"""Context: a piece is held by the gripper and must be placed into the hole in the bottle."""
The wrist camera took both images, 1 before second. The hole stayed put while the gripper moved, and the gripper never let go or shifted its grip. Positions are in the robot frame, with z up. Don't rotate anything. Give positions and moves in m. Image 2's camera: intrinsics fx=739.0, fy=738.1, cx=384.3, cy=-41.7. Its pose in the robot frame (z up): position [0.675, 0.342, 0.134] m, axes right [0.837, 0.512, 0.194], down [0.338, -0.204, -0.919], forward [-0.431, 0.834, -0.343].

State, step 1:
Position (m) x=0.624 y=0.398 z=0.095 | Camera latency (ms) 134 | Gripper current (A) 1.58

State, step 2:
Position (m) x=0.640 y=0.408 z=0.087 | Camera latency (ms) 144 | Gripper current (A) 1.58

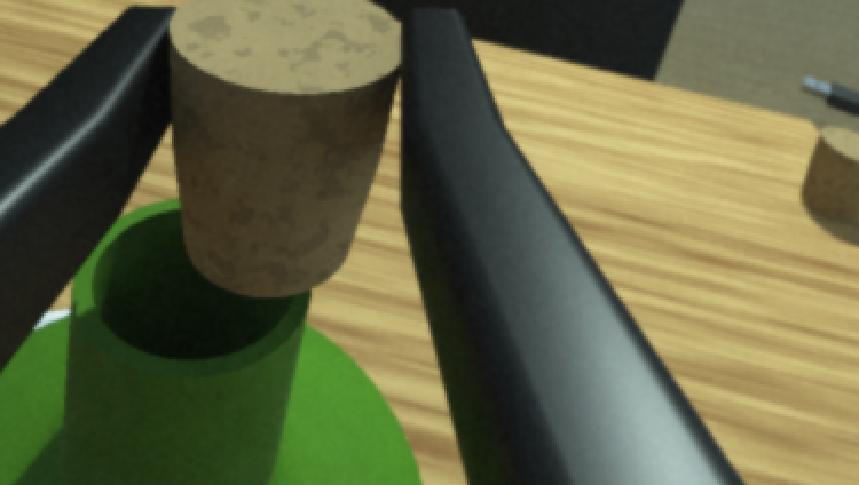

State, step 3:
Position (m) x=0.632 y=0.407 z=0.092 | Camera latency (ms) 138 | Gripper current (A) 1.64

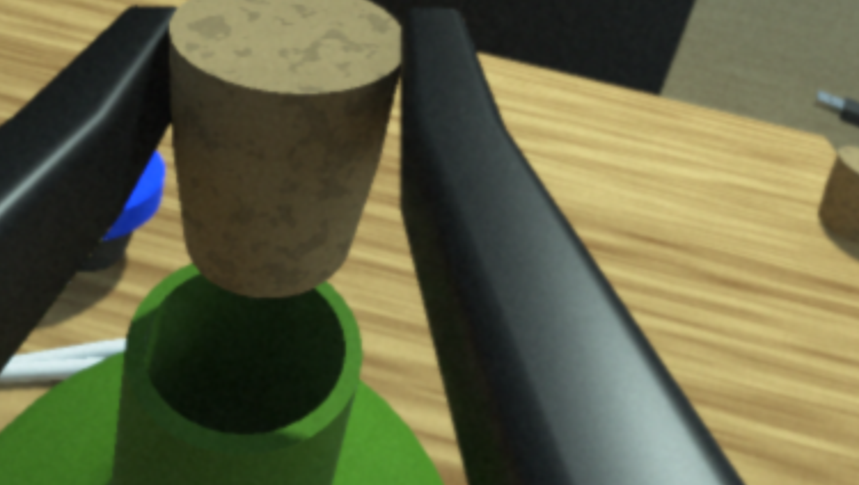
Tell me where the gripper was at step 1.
x=0.624 y=0.398 z=0.095

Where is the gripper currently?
x=0.632 y=0.407 z=0.092

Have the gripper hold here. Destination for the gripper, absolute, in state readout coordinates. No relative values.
x=0.632 y=0.407 z=0.092

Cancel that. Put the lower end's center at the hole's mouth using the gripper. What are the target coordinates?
x=0.634 y=0.403 z=0.079
